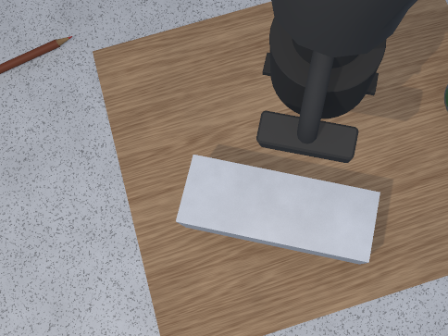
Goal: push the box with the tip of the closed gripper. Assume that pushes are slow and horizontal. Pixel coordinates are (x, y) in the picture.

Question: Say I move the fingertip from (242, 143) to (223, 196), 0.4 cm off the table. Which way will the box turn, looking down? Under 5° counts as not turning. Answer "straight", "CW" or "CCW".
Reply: CCW
